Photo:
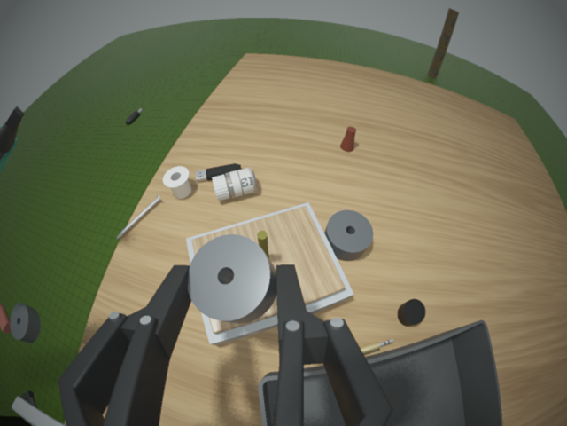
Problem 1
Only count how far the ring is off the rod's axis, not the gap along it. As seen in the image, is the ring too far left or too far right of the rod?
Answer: Too far left
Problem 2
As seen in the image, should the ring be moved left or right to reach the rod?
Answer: Right
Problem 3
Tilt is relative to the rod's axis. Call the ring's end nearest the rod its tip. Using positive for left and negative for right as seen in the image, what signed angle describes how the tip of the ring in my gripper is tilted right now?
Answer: -12°
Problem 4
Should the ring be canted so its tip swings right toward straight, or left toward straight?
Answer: Left
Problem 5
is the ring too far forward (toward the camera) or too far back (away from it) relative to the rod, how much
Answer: too far forward, 33 mm
